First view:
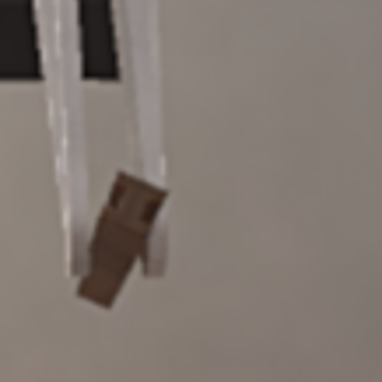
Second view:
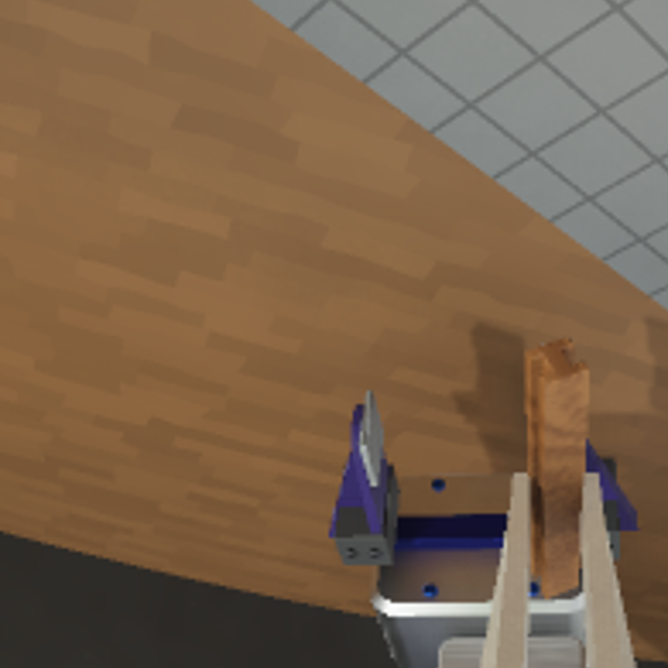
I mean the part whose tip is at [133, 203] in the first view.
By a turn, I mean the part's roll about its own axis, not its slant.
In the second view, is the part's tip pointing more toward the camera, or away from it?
Away
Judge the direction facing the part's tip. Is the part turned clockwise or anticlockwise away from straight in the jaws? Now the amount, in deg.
Clockwise, 24 deg
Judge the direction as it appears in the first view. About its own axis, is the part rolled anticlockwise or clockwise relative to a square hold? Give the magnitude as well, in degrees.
Clockwise, 24 deg
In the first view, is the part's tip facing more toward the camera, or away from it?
Toward
